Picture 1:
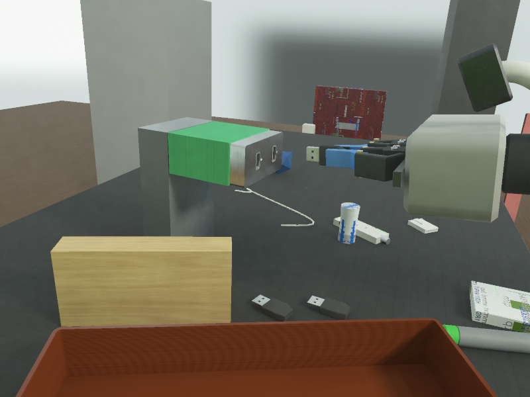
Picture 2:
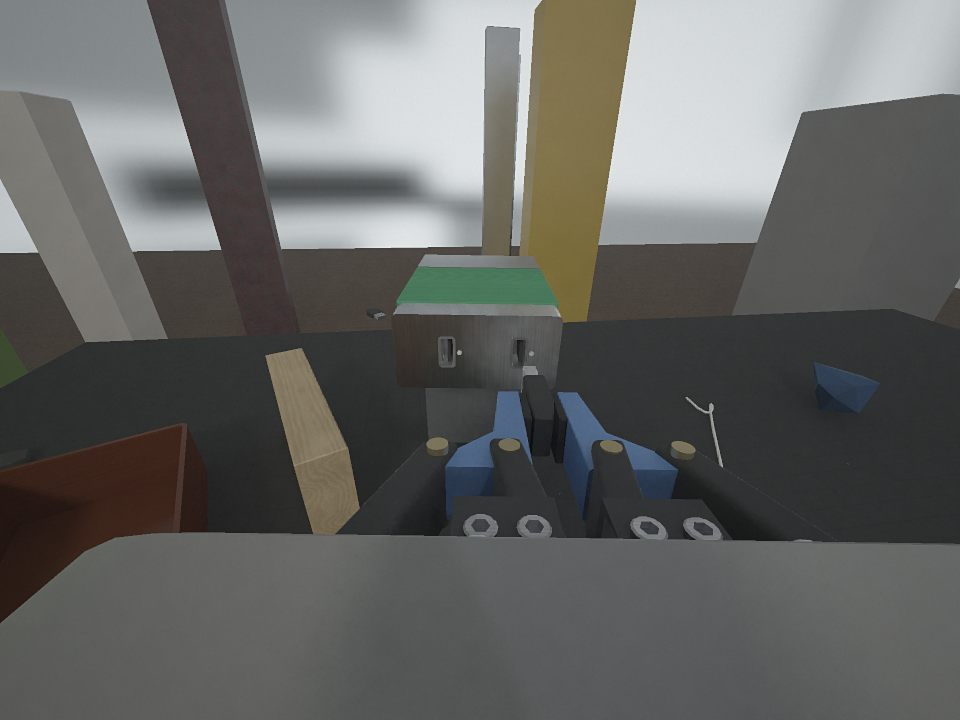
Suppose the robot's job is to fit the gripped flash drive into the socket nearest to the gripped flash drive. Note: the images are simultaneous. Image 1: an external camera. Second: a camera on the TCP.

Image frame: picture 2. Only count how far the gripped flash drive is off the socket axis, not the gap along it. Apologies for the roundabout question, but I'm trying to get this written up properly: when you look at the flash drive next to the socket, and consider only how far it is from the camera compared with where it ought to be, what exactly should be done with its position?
Move it farther from the camera
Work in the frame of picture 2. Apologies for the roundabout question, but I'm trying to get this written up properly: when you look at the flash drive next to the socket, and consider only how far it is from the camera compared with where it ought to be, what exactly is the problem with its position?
It's too close to the camera
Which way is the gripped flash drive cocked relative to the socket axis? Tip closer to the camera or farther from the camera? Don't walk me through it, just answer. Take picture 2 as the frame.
Farther
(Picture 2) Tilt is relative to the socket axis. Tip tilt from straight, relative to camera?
4° away from the camera.
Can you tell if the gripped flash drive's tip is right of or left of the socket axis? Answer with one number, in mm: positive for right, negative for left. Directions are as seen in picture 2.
1
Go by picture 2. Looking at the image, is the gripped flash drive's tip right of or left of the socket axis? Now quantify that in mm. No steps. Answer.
Right, 1 mm
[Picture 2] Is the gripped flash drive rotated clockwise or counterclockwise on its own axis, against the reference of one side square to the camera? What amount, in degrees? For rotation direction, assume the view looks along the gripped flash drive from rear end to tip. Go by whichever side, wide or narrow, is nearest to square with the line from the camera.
Clockwise, 16°
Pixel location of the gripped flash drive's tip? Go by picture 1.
[307, 153]
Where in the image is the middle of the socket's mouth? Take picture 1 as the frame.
[274, 153]
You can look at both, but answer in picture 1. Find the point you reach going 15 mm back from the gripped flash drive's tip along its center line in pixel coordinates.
[323, 154]
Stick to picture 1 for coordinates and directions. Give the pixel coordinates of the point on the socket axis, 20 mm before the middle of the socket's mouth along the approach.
[294, 156]
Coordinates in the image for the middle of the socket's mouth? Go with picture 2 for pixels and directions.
[518, 353]
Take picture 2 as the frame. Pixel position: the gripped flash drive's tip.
[528, 381]
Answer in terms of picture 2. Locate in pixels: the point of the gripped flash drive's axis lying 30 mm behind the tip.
[540, 430]
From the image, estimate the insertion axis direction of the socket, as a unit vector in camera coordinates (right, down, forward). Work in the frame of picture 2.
[0.01, -0.46, 0.89]
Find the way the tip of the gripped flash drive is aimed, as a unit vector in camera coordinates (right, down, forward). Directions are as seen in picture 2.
[0.00, -0.40, 0.92]
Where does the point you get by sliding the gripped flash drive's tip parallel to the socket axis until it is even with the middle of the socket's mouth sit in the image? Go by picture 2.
[520, 342]
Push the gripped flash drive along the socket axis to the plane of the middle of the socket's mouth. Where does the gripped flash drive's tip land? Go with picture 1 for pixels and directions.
[274, 148]
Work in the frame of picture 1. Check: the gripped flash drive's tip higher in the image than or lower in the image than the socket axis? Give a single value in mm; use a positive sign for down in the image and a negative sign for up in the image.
-5
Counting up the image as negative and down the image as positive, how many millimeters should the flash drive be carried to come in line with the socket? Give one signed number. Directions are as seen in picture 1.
+5 mm
